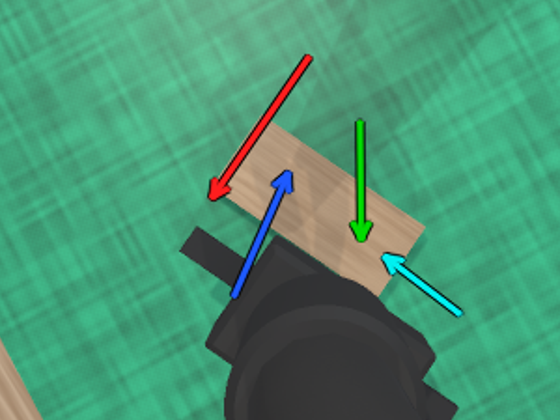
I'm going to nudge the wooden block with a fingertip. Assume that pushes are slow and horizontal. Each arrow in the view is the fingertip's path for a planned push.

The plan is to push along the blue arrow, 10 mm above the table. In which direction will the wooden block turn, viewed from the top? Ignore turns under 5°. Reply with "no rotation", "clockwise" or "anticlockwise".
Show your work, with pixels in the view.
The push goes from (234, 295) to (287, 174).
In the view, it goes mostly up.
The center of mass is at (318, 205).
The push's line passes left of the center of mass.
Pushing up, left of the center of mass, turns it clockwise.
Answer: clockwise
